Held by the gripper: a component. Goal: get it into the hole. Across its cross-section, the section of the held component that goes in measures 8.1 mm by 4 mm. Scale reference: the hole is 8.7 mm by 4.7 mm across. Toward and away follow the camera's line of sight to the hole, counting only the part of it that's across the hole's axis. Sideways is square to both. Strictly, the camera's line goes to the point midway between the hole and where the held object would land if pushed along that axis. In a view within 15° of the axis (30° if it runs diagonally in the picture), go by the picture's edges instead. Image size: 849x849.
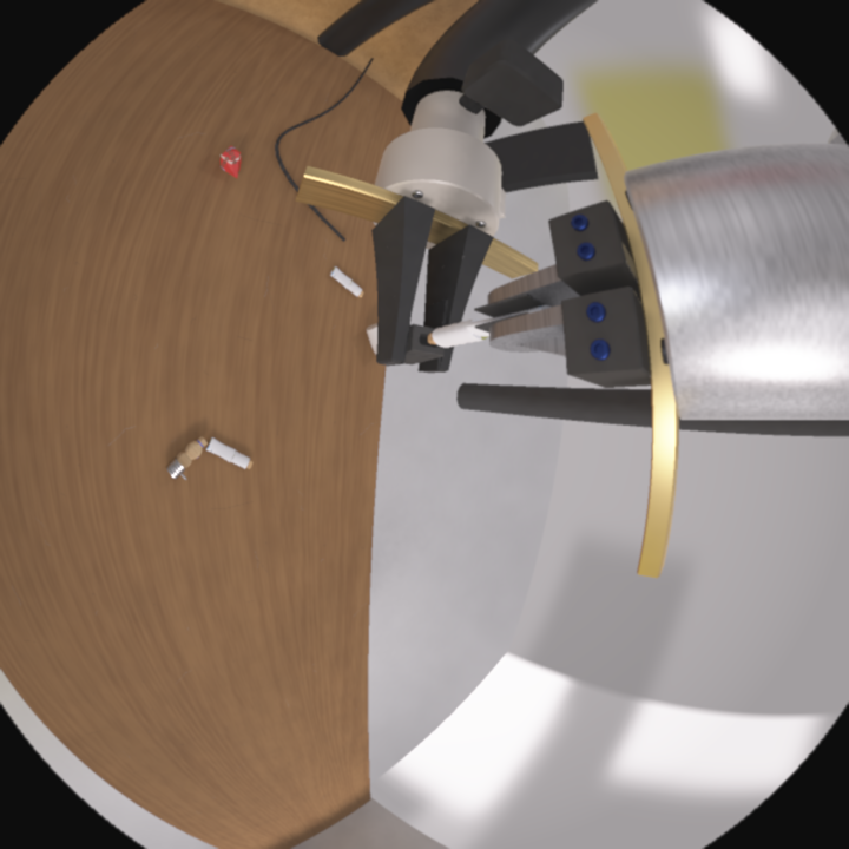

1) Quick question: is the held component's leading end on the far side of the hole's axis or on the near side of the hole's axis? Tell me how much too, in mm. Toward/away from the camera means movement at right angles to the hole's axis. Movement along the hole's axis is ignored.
near side, 2 mm

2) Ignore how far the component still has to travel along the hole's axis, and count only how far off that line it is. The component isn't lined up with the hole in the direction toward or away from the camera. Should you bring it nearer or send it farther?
Farther

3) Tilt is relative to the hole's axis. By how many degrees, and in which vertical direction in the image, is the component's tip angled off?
4° up

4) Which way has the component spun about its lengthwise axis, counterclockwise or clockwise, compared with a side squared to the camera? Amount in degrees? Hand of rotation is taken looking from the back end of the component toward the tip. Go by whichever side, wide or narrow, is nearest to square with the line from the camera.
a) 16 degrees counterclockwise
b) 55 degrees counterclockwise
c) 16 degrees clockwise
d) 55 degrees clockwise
c

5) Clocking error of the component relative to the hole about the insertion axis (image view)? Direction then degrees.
CCW 7 deg

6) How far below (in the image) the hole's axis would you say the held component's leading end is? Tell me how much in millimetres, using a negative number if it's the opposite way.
1

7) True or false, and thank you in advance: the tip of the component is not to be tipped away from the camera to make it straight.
False

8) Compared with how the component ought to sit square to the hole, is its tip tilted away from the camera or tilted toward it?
Toward it
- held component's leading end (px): (434, 339)
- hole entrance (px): (429, 340)
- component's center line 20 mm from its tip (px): (475, 330)
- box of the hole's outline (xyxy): [419, 333, 438, 346]
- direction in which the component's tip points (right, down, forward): [-0.64, -0.04, 0.77]
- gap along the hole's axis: 7 mm
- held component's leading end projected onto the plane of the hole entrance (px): (425, 343)
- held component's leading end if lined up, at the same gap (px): (439, 336)
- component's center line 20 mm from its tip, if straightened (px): (468, 328)
